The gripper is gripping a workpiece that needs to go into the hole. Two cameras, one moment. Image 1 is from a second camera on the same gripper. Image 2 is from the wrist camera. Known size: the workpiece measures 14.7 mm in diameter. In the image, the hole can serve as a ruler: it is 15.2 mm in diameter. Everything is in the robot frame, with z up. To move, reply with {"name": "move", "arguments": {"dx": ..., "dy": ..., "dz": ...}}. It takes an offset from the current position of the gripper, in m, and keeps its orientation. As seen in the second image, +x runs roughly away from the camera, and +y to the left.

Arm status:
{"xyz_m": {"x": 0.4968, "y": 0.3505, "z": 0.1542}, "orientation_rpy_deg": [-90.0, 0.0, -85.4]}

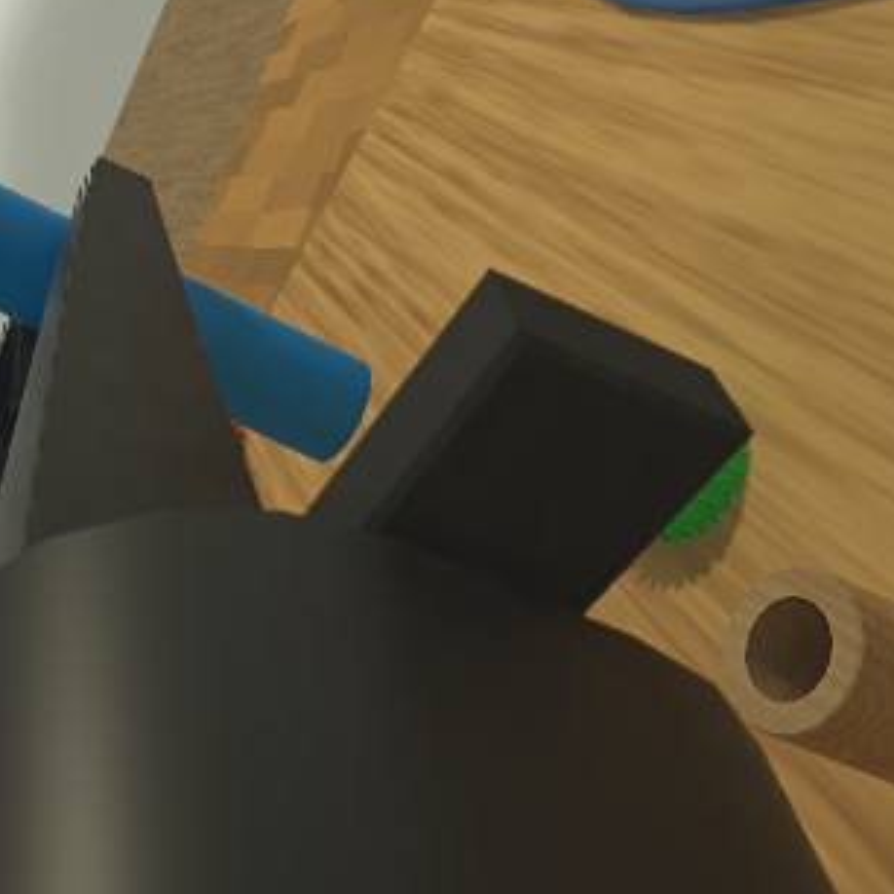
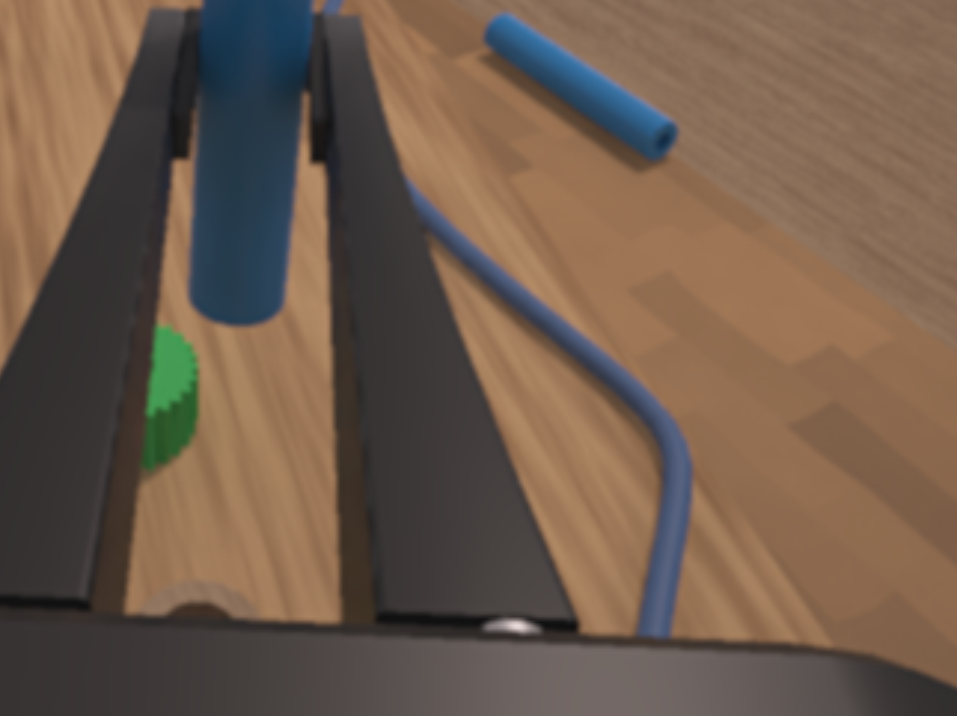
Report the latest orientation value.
[-90.0, 0.0, -85.4]

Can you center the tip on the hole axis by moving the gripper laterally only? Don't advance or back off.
{"name": "move", "arguments": {"dx": -0.0047, "dy": 0.0044, "dz": 0.0000}}
